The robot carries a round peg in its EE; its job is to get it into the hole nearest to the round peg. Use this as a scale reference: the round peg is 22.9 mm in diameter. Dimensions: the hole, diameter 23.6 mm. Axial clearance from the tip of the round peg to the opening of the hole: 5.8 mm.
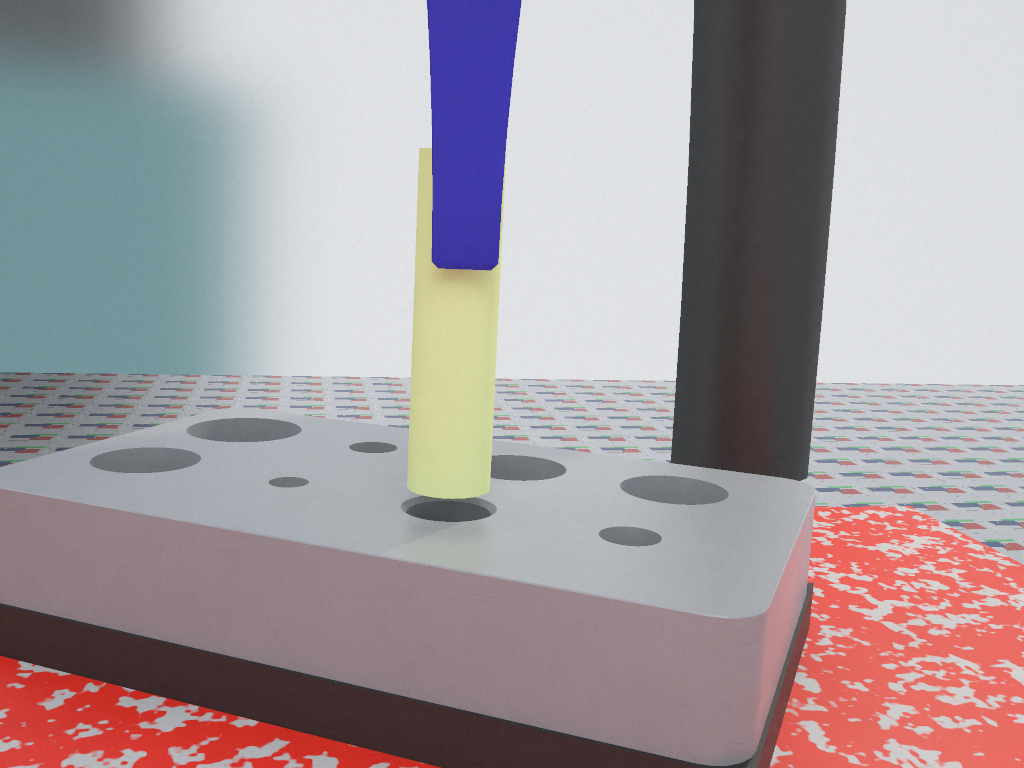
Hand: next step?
It's lined up and straight, so push it straight in.
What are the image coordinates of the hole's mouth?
(448, 507)
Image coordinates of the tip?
(448, 487)
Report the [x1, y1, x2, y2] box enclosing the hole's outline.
[406, 495, 491, 520]
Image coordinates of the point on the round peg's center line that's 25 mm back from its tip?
(452, 398)
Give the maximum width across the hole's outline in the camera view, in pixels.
85
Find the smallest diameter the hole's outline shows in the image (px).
24
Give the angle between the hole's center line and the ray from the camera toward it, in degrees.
73
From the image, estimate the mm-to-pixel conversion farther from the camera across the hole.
1.0
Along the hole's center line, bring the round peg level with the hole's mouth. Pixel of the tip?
(447, 507)
